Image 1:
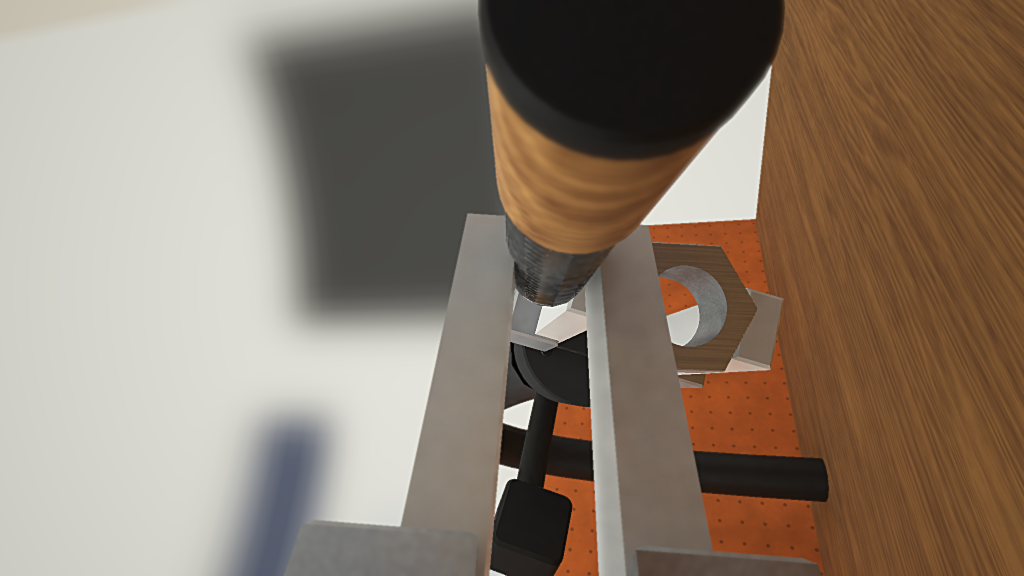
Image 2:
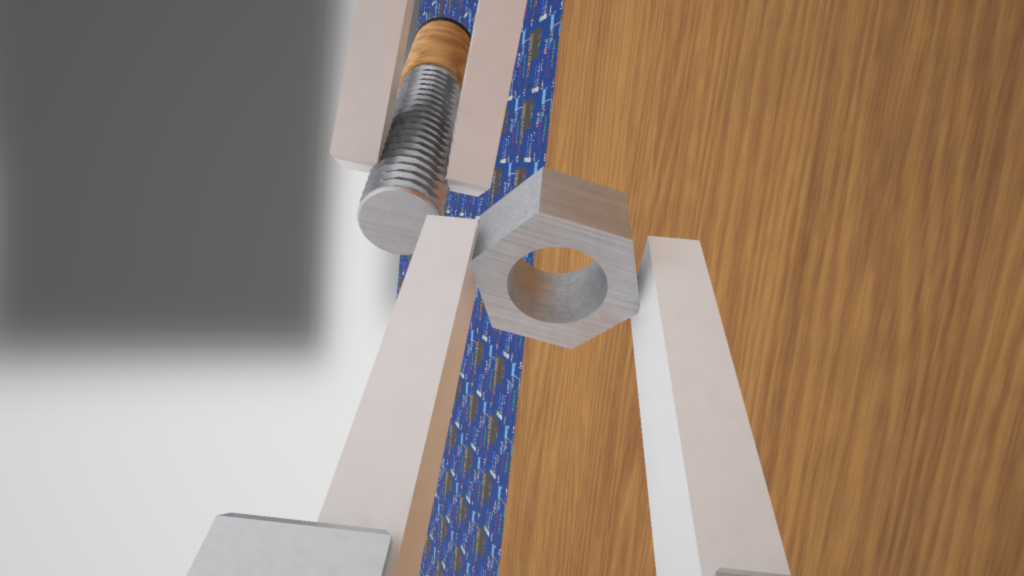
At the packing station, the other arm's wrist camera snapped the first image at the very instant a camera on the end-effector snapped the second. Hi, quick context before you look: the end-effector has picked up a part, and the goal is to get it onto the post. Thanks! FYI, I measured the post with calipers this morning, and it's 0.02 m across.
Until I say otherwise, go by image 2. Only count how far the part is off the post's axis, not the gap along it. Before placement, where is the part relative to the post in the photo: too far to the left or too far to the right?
It's too far to the right.
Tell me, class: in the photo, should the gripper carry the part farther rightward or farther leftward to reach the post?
It should carry it farther leftward.
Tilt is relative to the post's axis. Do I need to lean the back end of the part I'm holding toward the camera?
No.
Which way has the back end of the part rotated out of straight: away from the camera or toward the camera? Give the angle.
Toward the camera, 2°
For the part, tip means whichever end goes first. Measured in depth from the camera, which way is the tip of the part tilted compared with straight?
Away from the camera
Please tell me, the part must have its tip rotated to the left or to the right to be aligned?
To the left.
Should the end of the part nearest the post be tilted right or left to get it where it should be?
left
